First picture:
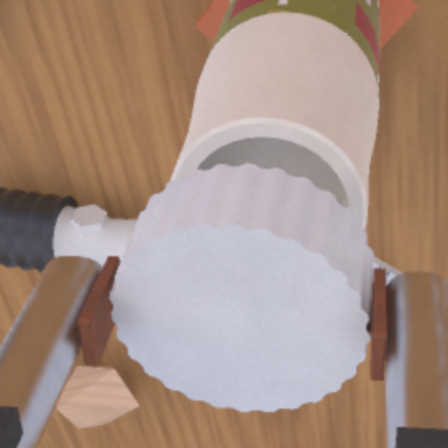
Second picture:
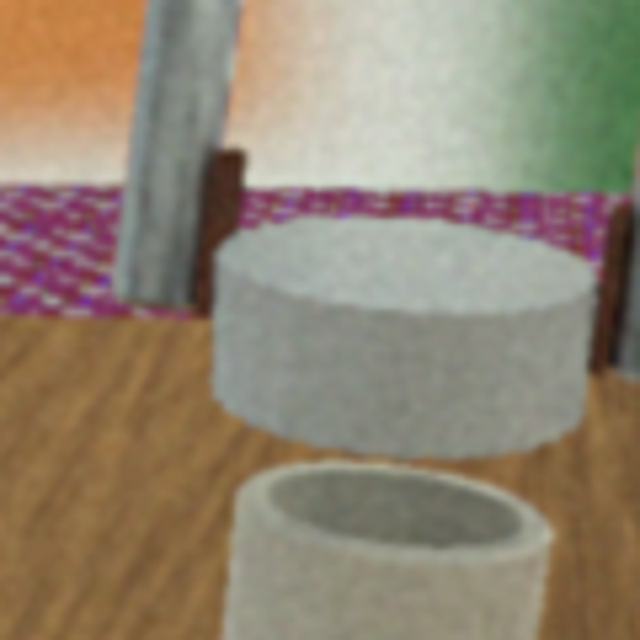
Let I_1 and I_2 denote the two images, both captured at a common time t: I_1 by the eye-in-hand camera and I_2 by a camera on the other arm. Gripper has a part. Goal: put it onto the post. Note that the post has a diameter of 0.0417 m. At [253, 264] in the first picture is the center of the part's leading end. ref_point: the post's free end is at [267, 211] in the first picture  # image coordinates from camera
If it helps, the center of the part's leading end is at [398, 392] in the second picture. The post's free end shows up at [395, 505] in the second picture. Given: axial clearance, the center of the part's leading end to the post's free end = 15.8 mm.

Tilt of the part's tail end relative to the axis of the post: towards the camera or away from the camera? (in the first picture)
Away

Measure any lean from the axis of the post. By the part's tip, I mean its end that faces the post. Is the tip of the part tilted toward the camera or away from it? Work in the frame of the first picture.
toward

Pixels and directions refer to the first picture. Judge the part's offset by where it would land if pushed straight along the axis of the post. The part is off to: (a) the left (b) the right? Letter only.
a

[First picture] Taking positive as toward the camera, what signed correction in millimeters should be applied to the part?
+2.8 mm

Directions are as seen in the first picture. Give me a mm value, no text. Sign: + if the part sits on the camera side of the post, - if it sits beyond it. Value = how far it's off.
-2.8
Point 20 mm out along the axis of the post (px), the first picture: [256, 266]
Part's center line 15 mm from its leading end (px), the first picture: [241, 317]
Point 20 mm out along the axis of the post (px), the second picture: [414, 357]
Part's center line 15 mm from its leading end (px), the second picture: [406, 279]
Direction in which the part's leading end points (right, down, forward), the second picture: [-0.08, 0.95, 0.31]
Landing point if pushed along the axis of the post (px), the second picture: [383, 509]
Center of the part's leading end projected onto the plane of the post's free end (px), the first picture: [261, 222]
